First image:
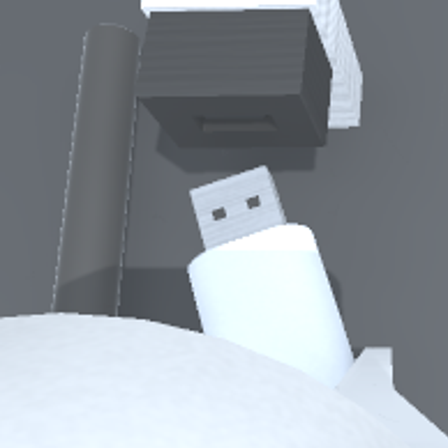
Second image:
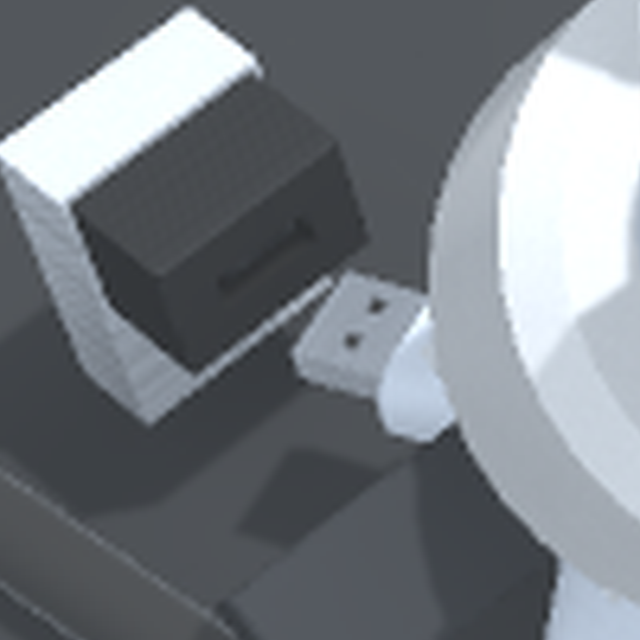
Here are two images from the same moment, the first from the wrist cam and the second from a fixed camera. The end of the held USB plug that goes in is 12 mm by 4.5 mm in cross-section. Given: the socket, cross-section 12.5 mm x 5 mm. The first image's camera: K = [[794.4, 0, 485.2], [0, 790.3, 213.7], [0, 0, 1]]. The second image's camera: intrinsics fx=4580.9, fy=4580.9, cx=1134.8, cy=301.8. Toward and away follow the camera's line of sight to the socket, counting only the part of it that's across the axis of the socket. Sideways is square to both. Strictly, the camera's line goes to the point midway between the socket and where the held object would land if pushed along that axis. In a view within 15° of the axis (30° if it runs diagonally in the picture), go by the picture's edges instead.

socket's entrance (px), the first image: (235, 123)
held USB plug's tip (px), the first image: (231, 183)
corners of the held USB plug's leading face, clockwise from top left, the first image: (188, 189), (265, 164), (272, 176), (198, 201)
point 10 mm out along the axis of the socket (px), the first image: (227, 180)
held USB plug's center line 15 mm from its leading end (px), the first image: (256, 267)
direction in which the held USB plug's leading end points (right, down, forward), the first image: [-0.36, -0.85, 0.37]
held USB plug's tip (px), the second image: (322, 323)
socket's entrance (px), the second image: (267, 259)
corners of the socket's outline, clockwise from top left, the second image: (216, 279), (307, 210), (317, 240), (227, 309)
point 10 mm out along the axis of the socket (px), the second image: (326, 307)
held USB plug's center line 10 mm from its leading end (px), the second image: (404, 348)
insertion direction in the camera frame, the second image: [-0.72, -0.51, 0.48]
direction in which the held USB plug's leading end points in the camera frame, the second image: [-0.92, -0.26, 0.30]
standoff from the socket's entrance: 9.0 mm
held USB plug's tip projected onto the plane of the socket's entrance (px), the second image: (269, 281)
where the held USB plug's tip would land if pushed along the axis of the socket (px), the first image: (238, 132)

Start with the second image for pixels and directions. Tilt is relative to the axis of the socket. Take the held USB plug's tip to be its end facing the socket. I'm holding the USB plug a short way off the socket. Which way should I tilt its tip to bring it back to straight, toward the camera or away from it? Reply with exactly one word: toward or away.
away

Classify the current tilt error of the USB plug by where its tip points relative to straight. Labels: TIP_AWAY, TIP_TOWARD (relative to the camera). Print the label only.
TIP_TOWARD

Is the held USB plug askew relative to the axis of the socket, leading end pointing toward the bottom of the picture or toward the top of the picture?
down

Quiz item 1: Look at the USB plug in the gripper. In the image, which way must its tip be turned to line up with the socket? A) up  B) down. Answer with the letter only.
A

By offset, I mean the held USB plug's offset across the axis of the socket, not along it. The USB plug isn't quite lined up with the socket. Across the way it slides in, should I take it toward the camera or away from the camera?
toward
